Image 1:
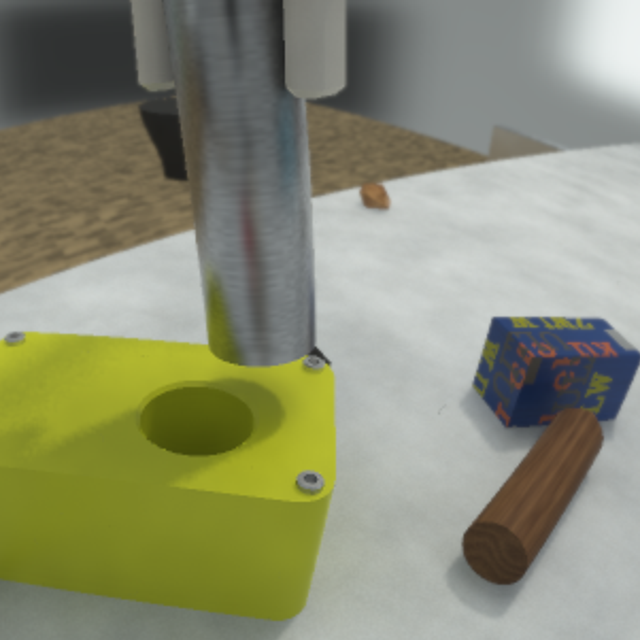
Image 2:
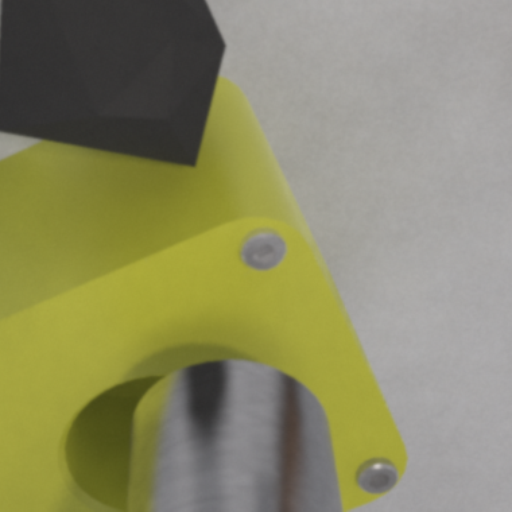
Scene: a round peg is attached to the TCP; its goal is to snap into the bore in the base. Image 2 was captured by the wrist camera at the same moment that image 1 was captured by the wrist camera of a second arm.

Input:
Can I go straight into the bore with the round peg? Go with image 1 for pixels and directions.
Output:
Not yet. Swing the round peg's rear end 7 degrees right and 4 degrees toward the camera, pivoting on its tip. Shift the round peg 14.0 mm left and 10.7 mm toward the camera. Then guide it straight in.
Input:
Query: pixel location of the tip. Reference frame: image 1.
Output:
(262, 340)
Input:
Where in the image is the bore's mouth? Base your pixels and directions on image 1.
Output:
(197, 415)
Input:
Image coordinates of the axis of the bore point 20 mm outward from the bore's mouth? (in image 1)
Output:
(198, 340)
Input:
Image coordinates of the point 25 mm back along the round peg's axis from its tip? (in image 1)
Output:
(254, 237)
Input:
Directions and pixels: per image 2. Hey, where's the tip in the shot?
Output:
(229, 436)
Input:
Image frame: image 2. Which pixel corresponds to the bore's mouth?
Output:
(157, 452)
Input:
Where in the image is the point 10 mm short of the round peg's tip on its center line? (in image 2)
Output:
(232, 496)
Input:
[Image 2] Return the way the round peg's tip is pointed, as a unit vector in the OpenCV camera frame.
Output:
[0.11, -0.48, 0.87]
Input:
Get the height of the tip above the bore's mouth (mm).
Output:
14.6
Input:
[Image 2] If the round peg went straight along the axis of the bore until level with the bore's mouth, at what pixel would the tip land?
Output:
(210, 361)
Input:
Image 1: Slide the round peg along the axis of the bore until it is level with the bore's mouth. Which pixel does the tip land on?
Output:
(258, 392)
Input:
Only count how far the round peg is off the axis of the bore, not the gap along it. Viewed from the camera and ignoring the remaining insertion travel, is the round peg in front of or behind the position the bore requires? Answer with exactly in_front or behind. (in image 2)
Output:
in_front
